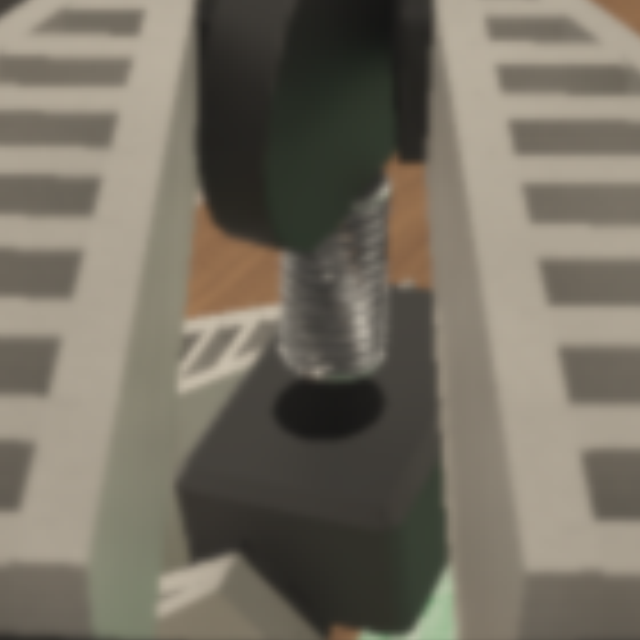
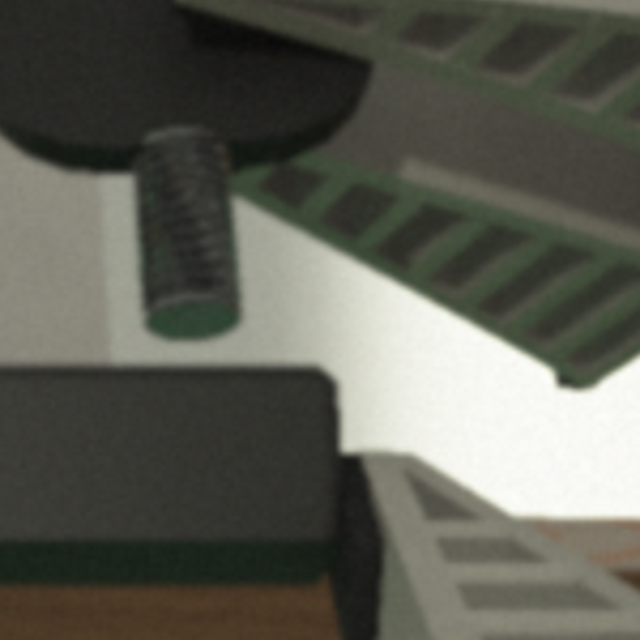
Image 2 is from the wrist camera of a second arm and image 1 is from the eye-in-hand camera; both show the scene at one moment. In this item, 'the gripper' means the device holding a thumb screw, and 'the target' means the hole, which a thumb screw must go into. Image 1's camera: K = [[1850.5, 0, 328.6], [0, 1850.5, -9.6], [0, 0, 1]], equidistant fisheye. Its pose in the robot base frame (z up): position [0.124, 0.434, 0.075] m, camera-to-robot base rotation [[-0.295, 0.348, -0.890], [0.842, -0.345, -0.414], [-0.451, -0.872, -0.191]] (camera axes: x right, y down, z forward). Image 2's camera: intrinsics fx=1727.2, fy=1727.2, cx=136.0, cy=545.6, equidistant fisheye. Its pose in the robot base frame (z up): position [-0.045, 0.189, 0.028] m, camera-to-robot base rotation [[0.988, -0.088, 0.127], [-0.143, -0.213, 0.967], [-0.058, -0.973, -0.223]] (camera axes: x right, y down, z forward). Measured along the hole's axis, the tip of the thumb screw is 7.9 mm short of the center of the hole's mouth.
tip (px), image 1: (332, 351)
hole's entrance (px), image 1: (329, 405)
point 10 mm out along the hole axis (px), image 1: (317, 323)
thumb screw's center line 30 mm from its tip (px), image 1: (338, 69)
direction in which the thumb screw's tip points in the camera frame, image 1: [-0.02, 0.90, 0.43]
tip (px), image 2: (193, 322)
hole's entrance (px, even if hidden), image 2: (181, 396)
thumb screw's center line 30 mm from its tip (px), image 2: (172, 62)
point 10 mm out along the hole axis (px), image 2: (180, 295)
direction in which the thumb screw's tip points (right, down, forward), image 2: [0.06, 0.95, -0.31]
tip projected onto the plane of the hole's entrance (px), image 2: (193, 401)
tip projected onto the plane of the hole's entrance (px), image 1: (340, 415)
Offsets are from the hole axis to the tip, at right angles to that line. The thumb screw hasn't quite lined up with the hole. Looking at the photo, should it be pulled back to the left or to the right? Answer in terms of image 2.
It should be pulled back to the left.
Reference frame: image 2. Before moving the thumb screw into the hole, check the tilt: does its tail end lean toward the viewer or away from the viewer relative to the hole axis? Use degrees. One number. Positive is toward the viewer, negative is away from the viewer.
-6
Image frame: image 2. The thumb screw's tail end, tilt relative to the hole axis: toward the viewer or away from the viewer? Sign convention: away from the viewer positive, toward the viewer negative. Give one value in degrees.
6
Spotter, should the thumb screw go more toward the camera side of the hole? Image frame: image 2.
Yes
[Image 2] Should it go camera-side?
Yes.
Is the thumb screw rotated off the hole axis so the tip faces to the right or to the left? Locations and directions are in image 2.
right
